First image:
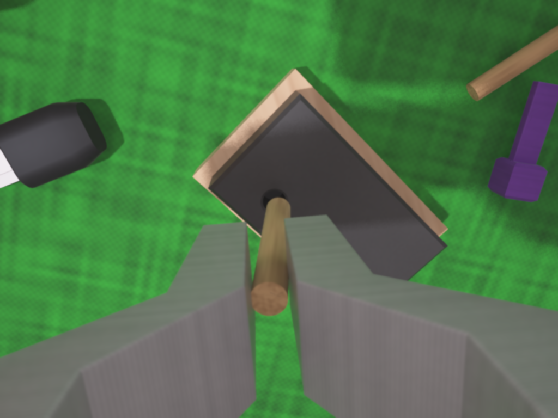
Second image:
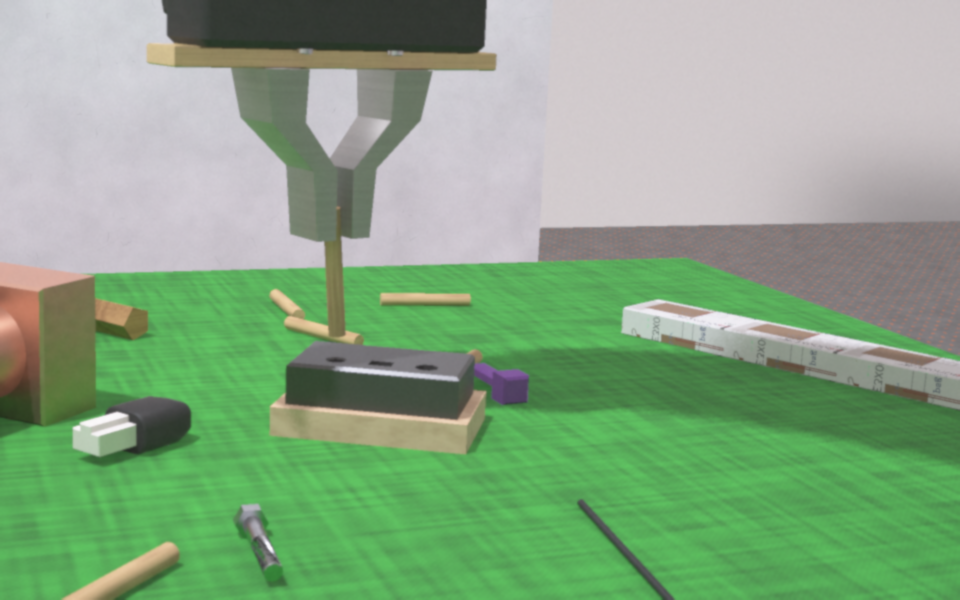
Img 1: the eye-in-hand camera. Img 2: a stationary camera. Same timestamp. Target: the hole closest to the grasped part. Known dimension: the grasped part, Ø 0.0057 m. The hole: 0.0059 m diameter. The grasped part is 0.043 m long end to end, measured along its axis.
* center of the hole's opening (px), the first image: (274, 202)
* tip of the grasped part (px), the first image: (278, 209)
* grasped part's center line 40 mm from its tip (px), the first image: (269, 290)
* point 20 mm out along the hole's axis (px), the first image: (278, 229)
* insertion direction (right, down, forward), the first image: [-0.06, -0.30, 0.95]
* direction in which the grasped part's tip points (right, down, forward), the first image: [0.03, -0.31, 0.95]
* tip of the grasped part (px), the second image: (337, 335)
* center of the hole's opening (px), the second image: (336, 359)
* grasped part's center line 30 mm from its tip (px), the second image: (333, 246)
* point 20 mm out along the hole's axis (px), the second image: (337, 300)
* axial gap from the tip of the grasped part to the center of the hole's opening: 8.2 mm
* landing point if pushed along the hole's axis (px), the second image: (336, 359)
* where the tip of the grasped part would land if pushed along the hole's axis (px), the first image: (276, 199)
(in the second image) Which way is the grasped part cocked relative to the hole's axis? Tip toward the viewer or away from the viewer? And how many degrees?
away, 3 deg
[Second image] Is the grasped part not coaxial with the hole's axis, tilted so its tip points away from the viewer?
yes
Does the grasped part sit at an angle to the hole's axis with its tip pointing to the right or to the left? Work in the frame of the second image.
right
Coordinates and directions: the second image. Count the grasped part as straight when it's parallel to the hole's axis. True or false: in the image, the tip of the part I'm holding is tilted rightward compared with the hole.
True
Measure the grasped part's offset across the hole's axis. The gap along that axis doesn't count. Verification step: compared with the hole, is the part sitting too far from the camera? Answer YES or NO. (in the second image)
YES
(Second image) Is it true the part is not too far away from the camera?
No
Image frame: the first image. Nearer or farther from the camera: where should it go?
farther
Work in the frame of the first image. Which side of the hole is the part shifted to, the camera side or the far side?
The camera side, 0.7 mm.
